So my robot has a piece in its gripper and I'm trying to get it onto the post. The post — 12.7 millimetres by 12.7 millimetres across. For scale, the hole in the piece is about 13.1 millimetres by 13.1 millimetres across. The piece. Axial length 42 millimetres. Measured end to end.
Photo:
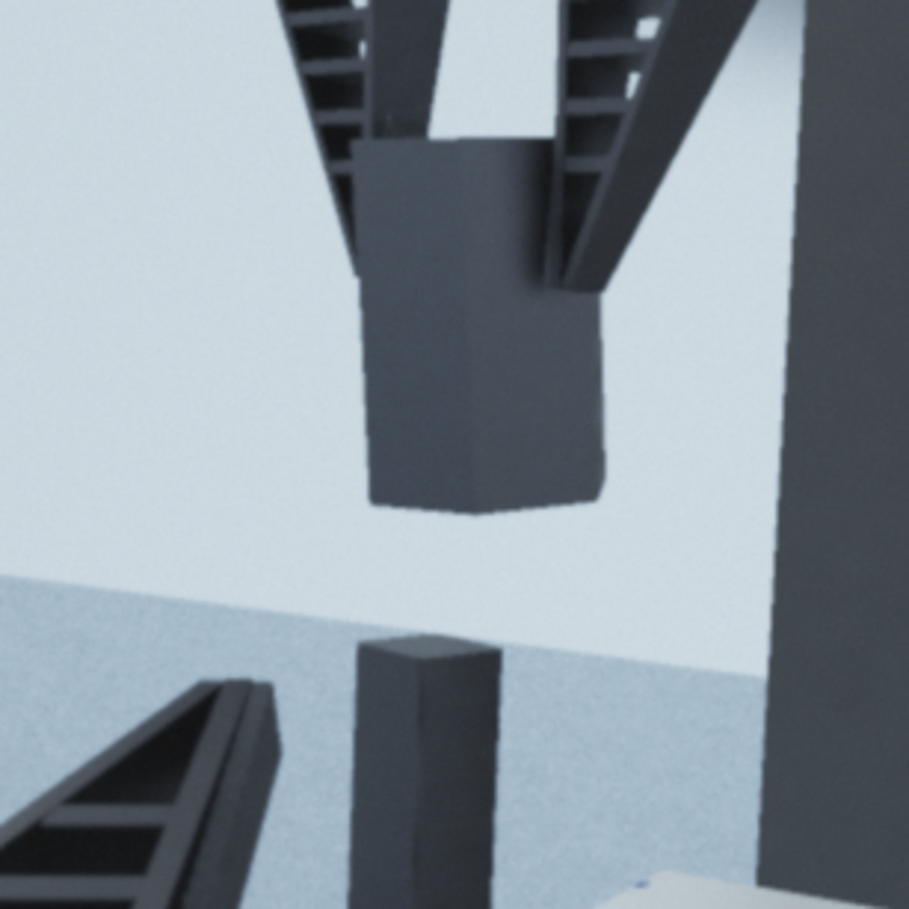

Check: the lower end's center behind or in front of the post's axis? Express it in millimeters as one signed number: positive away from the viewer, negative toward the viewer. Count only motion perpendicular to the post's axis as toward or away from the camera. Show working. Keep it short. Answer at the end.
Lower end at [491, 494], post at [430, 645]
Gap along the axis ≈ 17.5 mm
Pushed straight on, it lands at [485, 639]
Its miss has a component of 7.4 px away from the viewer
Scale that way ≈ 1.46 px/mm
Offset = 7.4 / 1.46 = 5.1 mm
Answer: 5.1

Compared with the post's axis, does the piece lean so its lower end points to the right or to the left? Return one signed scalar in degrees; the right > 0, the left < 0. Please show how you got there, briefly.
Lower end at [491, 494]
30 mm back along its center line: [482, 239]
If it were straight, that would be at [502, 240]
The difference has a component of 20.2 px to the left
At about 8.6 px/mm, that's 20.2 / 8.6 = 2.3 mm
Its tail end leans asin(2.3 / 30) = 4° that way, so its lower end points to the right
Answer: 4

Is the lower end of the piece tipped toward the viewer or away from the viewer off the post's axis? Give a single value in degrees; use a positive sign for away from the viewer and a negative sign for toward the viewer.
4

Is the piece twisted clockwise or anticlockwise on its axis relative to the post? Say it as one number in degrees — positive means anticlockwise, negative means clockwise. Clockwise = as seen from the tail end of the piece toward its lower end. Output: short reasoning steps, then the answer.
Across its lower end, its midline runs from [376, 506] to [600, 482]
Matched to the post, that would run from [395, 511] to [579, 478]
So it's rolled about 18° clockwise
Answer: -18

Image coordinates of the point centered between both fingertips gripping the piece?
[473, 285]

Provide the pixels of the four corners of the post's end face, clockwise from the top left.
[352, 641], [437, 632], [507, 648], [422, 658]

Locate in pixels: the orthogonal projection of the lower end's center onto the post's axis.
[436, 496]
